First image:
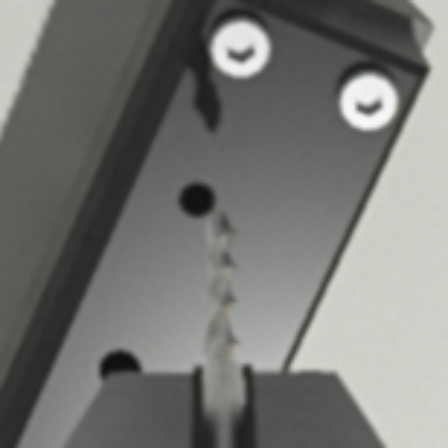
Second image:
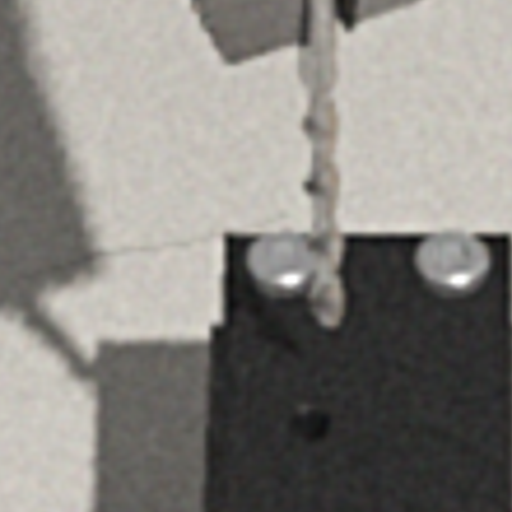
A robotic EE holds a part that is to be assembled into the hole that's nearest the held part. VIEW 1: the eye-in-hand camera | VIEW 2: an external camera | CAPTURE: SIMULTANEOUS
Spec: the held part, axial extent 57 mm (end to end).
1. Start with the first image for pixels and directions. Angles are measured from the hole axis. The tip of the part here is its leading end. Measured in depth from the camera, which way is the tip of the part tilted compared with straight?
Toward the camera
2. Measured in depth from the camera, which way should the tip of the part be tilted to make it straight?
Away from the camera
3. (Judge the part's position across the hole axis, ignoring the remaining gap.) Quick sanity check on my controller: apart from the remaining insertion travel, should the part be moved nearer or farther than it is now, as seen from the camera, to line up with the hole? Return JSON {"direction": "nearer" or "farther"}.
{"direction": "farther"}
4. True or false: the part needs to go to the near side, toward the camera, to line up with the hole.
False
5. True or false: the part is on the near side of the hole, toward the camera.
True
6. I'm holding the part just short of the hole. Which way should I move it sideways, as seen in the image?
Left.
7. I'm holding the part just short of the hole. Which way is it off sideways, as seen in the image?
Right.
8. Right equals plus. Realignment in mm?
-2.5 mm
